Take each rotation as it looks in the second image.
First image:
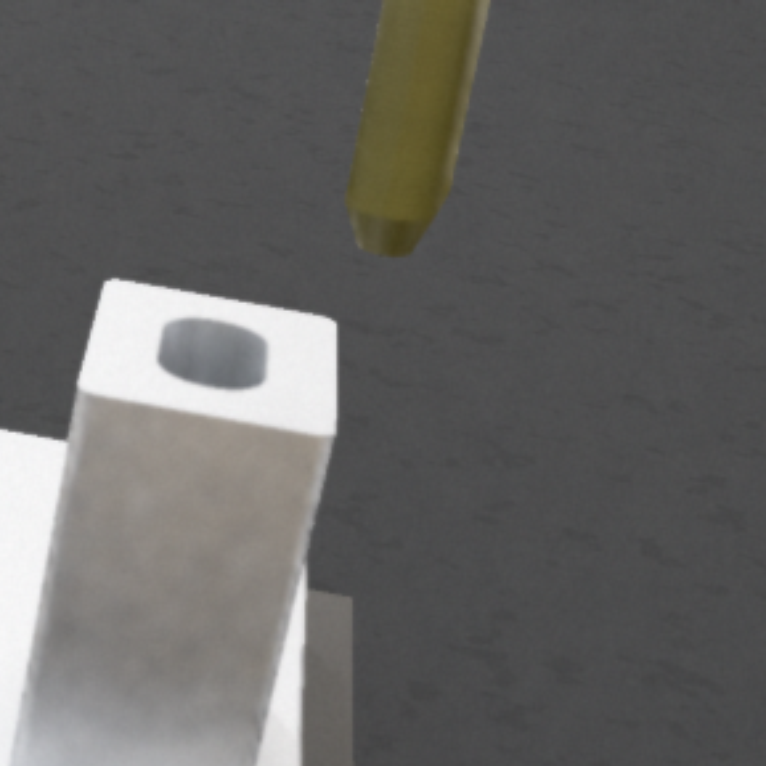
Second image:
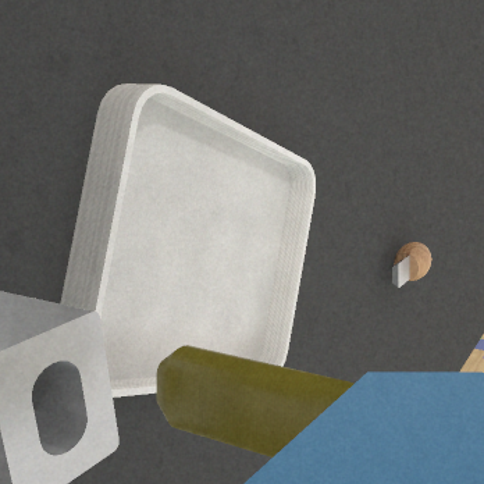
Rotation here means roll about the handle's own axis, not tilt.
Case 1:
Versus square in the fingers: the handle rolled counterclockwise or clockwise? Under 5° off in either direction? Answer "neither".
Clockwise
